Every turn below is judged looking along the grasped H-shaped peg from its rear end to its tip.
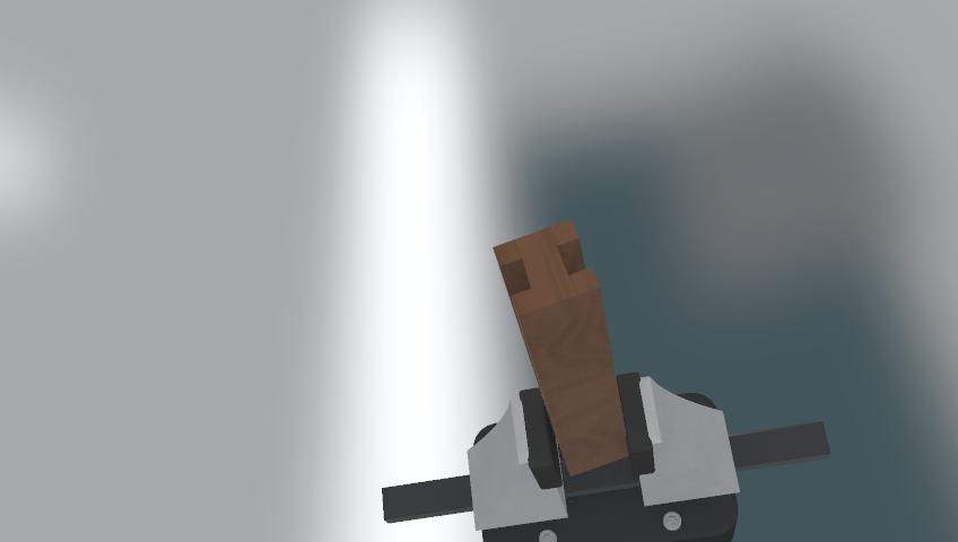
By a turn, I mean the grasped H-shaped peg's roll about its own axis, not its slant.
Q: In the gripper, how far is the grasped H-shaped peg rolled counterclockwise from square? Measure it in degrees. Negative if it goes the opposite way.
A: -12
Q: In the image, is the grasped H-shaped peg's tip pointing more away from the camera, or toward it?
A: Toward
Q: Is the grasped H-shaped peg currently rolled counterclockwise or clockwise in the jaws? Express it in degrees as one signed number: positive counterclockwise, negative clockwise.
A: -12
